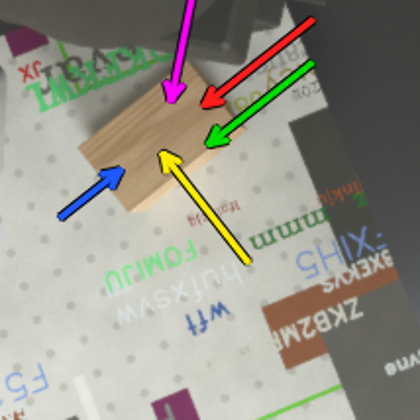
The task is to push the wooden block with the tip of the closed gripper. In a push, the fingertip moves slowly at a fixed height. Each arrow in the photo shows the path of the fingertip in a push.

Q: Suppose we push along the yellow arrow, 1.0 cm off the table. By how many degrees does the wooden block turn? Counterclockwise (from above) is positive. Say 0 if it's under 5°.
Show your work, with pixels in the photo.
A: The push goes from [247, 261] to [163, 153].
In the photo, it goes mostly up.
The center of mass is at [165, 138].
The push's line passes left of the center of mass.
Pushing up, left of the center of mass, turns it clockwise.
Answer: -20
